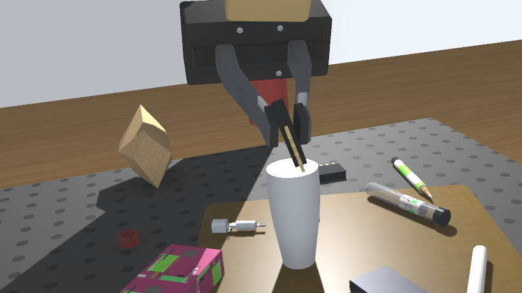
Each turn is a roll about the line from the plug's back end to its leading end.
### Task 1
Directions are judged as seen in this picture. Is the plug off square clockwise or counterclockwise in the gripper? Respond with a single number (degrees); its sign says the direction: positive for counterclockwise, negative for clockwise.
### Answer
20
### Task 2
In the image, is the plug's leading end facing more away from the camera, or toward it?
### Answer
toward
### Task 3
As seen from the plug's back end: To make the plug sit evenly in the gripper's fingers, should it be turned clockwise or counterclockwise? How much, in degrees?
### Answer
counterclockwise, 20°
